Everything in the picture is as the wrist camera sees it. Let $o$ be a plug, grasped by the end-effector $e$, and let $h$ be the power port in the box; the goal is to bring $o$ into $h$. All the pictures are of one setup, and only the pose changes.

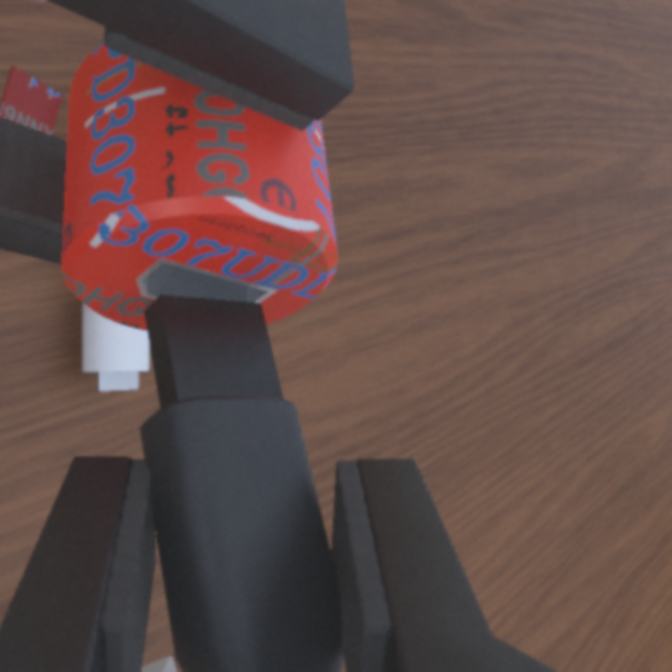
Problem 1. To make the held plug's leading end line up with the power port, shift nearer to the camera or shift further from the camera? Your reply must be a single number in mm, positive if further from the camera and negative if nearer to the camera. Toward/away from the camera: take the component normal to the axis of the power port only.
-2.6

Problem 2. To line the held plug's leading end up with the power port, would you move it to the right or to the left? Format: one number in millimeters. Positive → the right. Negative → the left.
0.4
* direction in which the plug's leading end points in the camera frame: [-0.20, -0.87, 0.46]

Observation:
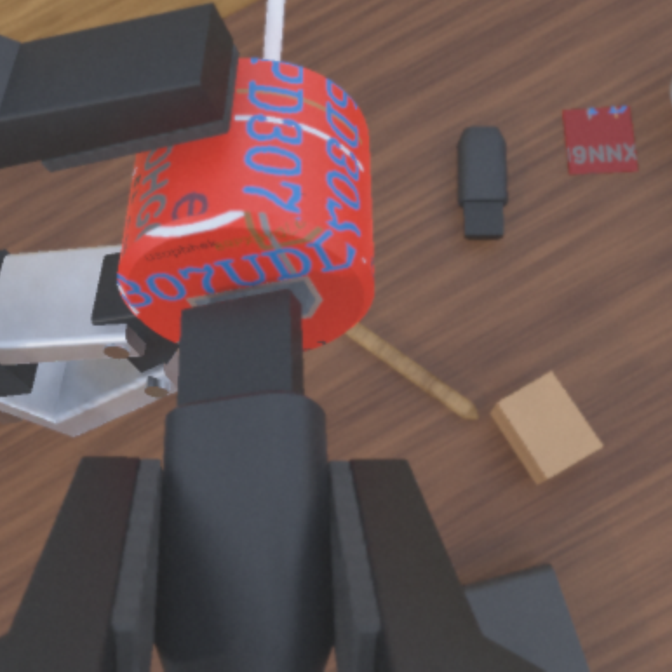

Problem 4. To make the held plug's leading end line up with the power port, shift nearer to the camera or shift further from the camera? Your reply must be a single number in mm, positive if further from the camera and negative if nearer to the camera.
3.2

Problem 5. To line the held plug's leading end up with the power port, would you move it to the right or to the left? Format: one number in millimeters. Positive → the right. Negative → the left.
1.7
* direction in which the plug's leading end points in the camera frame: [0.00, -0.86, 0.51]

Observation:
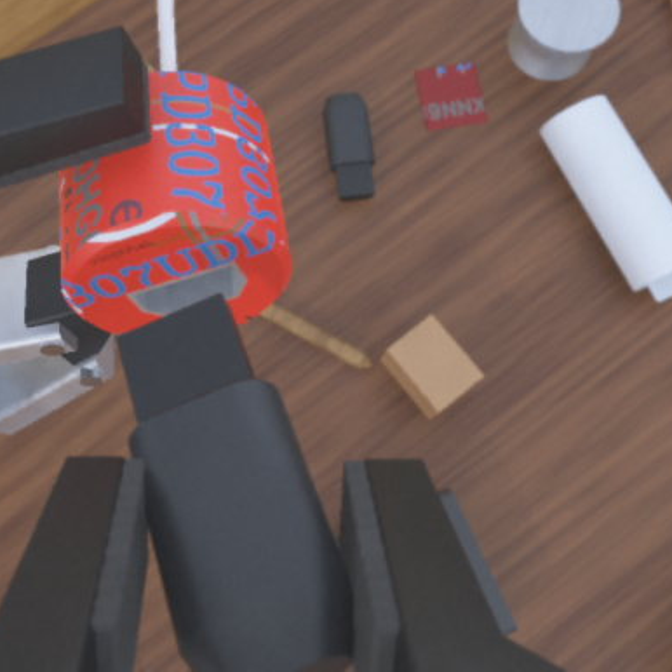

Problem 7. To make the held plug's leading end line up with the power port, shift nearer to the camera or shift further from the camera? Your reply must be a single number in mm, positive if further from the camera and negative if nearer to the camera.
11.4

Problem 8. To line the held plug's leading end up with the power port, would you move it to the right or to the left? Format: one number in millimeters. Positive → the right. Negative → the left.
2.5
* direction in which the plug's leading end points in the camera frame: [-0.29, -0.75, 0.59]

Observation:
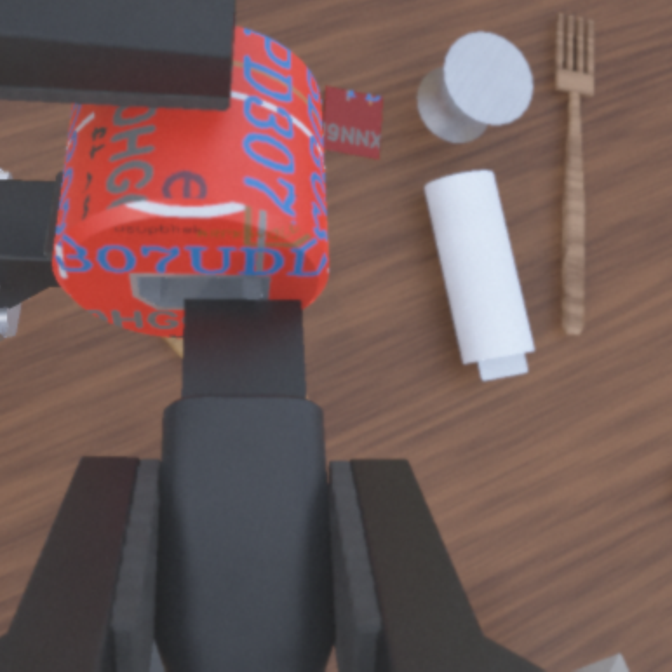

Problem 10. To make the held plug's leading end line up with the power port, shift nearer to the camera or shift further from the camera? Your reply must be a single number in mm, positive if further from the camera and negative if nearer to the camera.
-4.3

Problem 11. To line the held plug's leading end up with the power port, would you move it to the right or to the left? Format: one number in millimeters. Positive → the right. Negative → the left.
-5.2
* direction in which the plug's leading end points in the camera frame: [-0.01, -0.85, 0.53]

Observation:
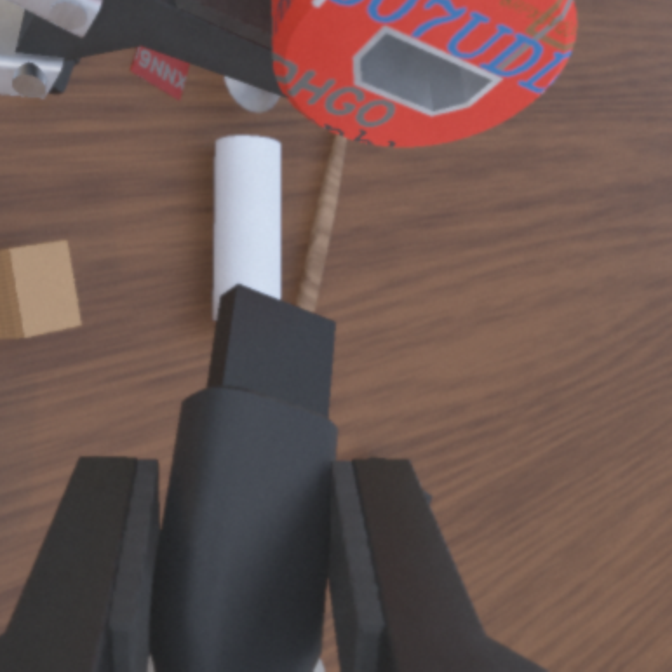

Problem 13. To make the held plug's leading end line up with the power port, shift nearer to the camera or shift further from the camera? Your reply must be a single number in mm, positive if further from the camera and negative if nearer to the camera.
-21.8

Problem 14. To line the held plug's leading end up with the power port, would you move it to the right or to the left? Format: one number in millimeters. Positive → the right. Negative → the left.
19.1
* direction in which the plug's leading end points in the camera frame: [0.12, -0.86, 0.50]

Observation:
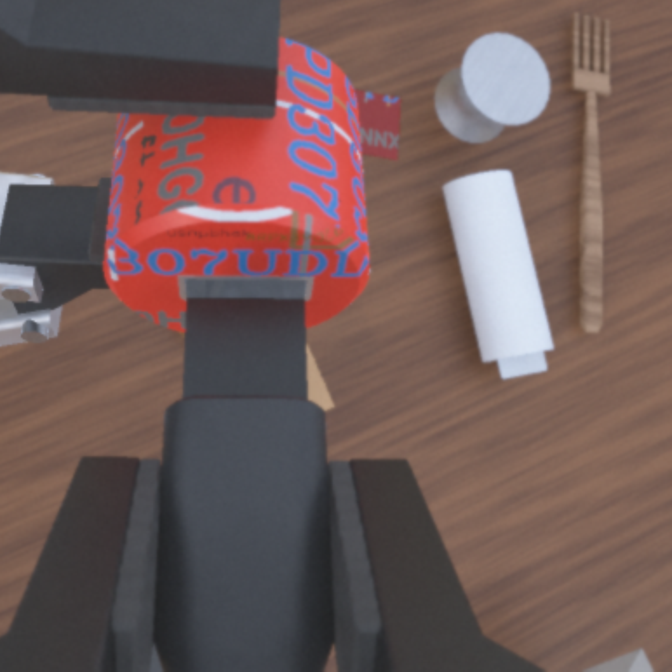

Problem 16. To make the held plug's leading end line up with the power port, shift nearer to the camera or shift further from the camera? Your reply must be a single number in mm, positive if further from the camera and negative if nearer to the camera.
0.0

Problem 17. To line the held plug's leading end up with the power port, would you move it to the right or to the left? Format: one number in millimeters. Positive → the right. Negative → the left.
0.0
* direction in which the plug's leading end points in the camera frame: [0.00, -0.86, 0.51]

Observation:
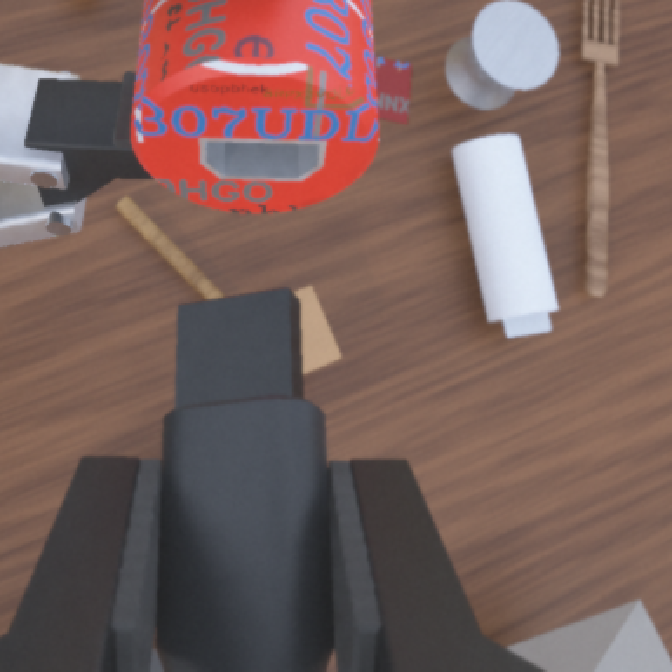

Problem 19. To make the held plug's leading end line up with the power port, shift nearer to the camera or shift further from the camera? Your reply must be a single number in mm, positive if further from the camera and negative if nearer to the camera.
-0.1

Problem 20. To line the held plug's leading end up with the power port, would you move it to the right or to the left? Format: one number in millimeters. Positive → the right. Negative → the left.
2.1
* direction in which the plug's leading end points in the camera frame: [-0.01, -0.90, 0.43]

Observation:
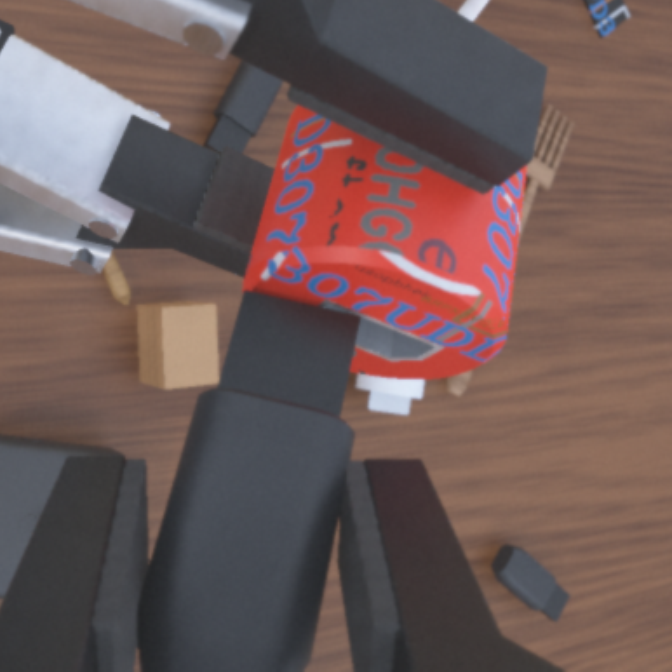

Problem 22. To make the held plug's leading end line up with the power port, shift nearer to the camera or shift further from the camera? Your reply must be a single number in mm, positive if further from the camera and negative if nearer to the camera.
3.3

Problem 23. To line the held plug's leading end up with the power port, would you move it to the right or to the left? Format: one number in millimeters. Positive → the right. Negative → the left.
9.0
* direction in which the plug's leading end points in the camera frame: [0.24, -0.85, 0.48]
